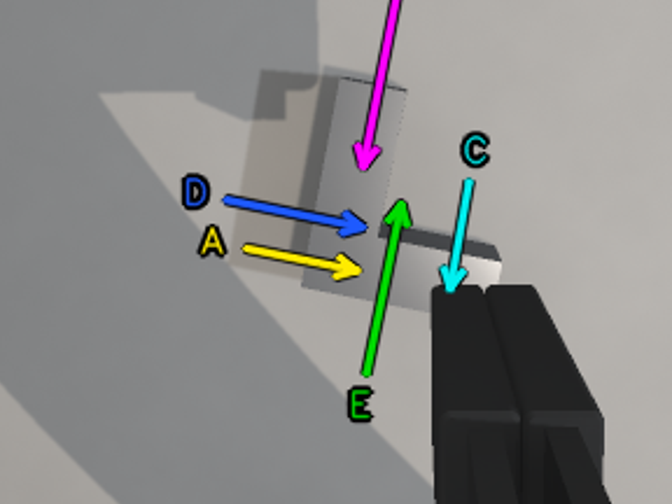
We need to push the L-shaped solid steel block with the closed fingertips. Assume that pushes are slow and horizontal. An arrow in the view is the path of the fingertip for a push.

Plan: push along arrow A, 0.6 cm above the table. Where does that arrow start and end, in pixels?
From (246, 248) to (356, 270)

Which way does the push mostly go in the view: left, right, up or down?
right

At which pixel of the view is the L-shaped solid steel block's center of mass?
(384, 218)

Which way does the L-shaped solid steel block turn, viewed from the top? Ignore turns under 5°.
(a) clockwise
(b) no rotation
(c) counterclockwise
c
